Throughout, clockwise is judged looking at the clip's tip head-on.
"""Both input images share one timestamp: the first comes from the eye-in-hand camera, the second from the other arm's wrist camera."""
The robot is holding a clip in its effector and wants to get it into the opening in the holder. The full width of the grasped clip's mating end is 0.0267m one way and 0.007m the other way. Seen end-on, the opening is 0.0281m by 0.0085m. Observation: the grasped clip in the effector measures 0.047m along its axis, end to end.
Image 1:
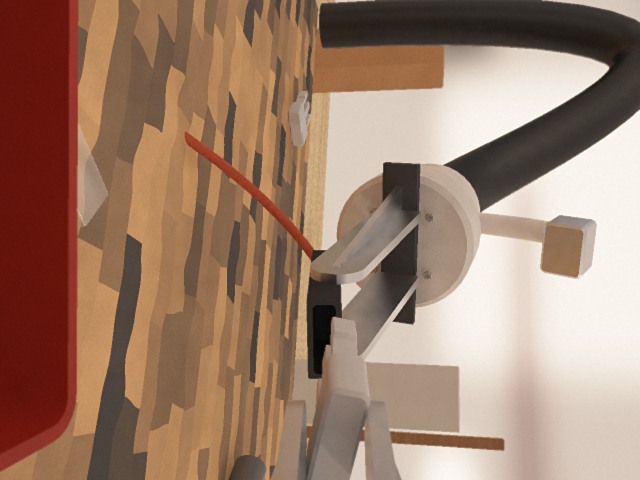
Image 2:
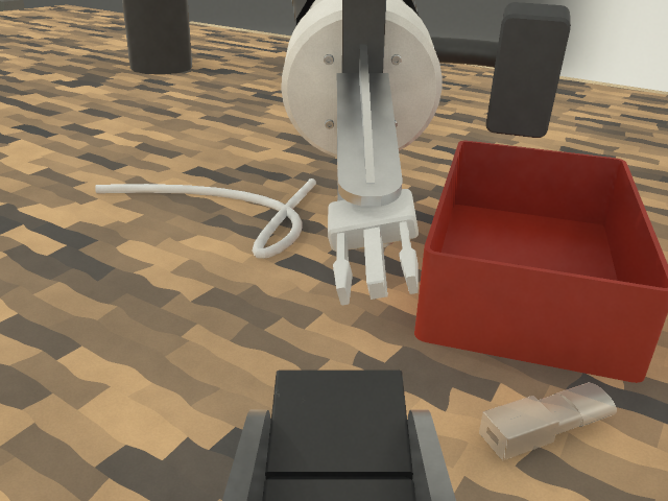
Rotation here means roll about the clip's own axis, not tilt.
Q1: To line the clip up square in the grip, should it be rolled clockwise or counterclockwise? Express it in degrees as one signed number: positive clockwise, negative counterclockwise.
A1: 12

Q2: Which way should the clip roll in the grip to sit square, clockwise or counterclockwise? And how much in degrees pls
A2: clockwise, 12°
